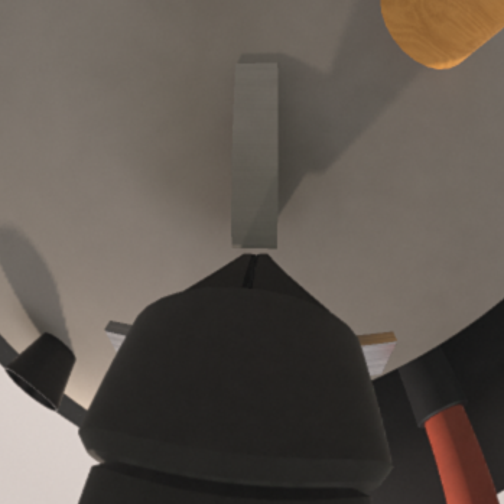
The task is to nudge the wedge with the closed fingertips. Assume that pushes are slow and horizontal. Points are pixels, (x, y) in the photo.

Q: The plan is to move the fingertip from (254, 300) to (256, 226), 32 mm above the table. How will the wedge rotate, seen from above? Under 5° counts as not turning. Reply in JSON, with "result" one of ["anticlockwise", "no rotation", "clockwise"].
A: {"result": "no rotation"}
